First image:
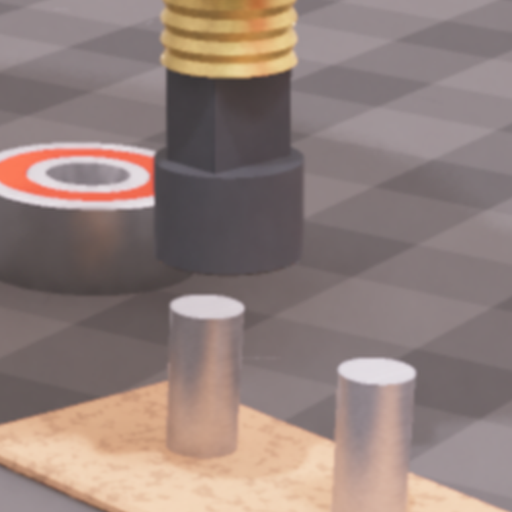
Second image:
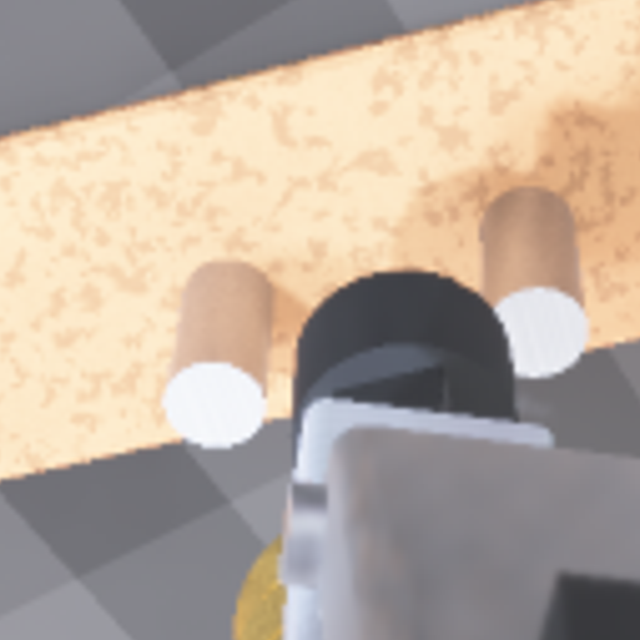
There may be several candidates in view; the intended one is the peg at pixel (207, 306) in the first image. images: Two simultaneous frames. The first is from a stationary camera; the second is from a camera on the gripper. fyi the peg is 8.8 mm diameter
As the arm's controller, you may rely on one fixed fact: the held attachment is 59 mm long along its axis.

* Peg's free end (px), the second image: (536,333)
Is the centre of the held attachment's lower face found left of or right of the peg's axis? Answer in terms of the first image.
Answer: Right
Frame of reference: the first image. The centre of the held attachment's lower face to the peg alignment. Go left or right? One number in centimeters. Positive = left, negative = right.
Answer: 0.23
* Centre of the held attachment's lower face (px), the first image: (228,254)
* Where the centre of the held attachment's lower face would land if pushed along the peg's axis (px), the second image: (403,297)
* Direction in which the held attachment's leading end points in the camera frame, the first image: [0.00, 0.94, 0.33]
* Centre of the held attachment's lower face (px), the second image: (403,364)
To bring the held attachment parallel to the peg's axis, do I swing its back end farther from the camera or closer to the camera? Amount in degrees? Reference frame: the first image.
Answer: 0°
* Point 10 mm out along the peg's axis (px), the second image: (541,398)
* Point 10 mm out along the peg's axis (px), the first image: (210,227)
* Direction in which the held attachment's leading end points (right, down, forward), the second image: [-0.01, -0.61, 0.79]
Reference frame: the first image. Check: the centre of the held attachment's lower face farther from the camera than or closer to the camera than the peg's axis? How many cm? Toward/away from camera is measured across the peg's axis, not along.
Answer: 1.16 cm closer
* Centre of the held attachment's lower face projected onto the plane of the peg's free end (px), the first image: (225,338)
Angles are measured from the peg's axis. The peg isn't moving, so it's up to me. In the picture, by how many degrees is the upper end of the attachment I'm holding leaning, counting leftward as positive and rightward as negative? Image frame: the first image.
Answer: 2°
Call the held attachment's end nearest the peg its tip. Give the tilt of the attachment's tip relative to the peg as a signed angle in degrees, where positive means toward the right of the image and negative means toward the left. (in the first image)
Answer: +2°
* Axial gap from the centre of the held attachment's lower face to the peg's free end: 1.04 cm
